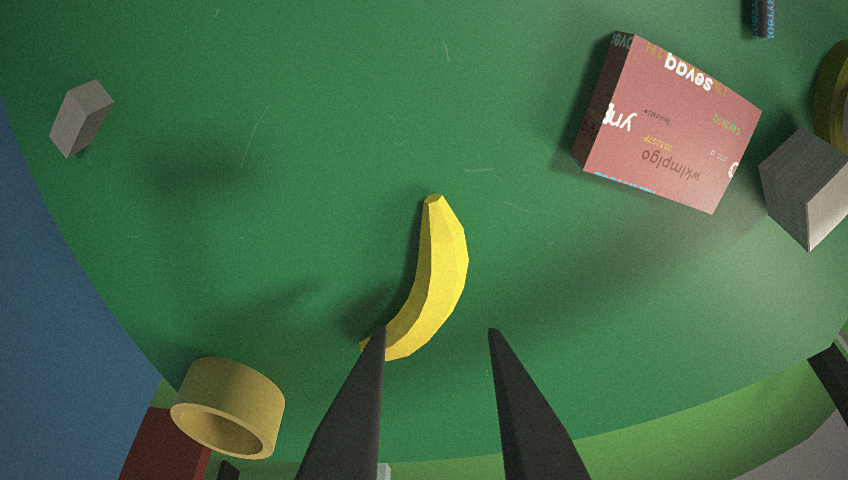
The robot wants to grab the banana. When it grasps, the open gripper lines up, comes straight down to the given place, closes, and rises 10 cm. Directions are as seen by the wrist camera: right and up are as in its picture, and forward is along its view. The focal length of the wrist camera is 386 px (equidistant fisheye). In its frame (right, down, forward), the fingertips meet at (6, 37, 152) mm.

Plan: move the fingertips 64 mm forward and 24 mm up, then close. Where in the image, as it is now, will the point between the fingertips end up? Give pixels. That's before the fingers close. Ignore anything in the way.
(434, 261)

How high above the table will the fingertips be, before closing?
5 mm

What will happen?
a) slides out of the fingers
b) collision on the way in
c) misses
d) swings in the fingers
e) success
e

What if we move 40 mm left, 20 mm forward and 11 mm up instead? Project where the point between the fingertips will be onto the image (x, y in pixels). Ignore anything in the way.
(348, 295)

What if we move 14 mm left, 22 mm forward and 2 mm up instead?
(404, 315)

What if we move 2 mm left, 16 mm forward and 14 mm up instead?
(432, 290)

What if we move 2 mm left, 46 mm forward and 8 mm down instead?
(431, 324)
